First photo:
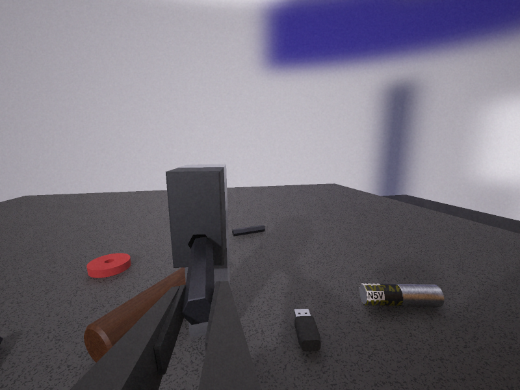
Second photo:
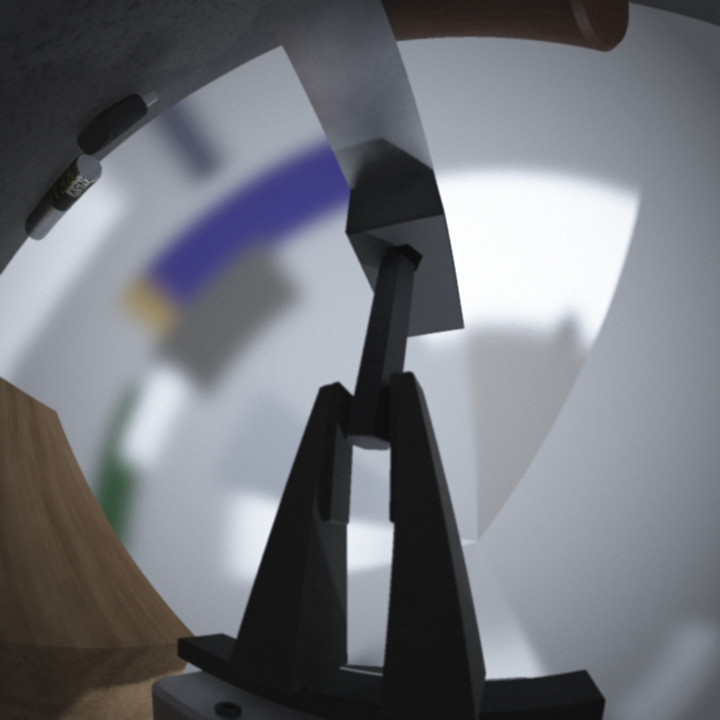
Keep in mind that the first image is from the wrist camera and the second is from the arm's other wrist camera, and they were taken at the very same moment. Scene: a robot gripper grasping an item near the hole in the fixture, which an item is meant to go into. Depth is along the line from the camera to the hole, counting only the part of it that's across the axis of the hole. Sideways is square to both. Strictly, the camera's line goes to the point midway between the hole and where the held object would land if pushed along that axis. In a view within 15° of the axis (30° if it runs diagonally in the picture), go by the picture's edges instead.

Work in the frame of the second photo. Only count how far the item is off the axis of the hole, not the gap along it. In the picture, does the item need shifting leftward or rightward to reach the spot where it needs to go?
It needs shifting rightward.
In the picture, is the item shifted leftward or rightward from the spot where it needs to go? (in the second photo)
It's shifted leftward.
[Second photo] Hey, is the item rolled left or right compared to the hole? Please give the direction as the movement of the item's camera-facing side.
left
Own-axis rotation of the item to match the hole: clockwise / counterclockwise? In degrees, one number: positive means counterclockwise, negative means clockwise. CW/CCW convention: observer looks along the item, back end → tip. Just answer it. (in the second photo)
-4
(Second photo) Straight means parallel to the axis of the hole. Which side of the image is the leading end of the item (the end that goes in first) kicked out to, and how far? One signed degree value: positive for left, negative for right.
-8°
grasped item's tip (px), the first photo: (202, 245)
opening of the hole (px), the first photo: (199, 244)
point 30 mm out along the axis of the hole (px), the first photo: (188, 269)
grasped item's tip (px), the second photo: (396, 266)
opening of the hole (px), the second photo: (401, 260)
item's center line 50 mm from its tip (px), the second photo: (371, 422)
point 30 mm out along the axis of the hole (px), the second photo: (405, 339)
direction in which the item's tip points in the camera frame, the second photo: [0.17, -0.85, 0.50]
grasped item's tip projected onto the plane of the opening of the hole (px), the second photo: (396, 261)
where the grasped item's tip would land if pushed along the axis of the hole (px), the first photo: (202, 243)
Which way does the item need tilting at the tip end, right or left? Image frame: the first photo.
Right
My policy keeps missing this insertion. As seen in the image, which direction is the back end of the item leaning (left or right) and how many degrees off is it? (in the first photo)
Right, 7 degrees
